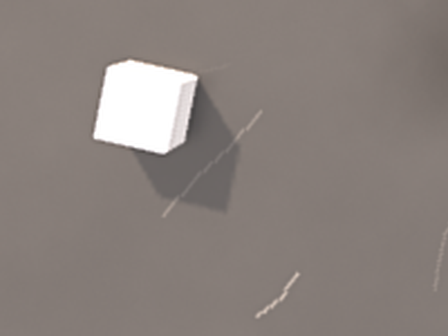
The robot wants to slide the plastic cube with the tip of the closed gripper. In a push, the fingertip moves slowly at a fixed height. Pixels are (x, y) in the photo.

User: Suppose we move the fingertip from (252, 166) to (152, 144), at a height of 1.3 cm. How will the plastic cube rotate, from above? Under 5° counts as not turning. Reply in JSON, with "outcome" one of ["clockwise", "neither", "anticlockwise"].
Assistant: {"outcome": "clockwise"}
